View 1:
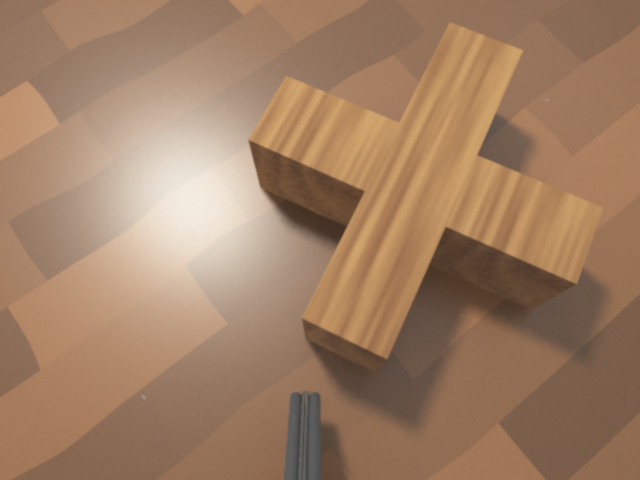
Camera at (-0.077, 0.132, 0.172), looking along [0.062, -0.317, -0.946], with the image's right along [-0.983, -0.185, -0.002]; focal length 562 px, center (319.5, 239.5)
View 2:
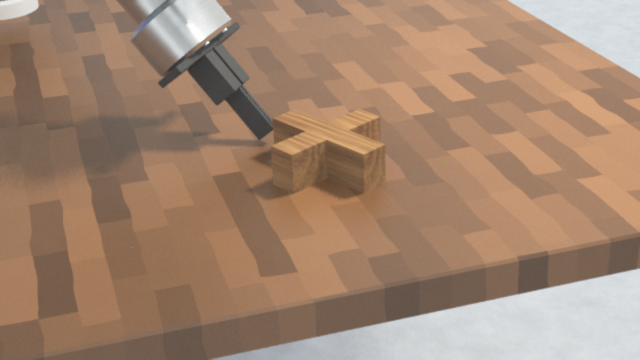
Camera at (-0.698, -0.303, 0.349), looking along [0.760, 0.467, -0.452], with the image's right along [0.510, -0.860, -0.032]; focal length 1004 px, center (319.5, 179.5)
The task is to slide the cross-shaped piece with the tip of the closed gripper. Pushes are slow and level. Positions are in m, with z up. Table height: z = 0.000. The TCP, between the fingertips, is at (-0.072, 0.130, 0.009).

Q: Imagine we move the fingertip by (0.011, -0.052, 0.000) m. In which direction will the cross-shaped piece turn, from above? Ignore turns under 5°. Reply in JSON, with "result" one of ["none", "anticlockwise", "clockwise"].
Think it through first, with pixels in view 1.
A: The push goes from (305, 419) to (302, 238).
In view 1, it goes mostly up.
The center of mass is at (412, 196). Projected to the push's height, it's at (408, 206).
The push's line passes left of the center of mass.
Pushing up, left of the center of mass, turns it clockwise.
Answer: {"result": "clockwise"}
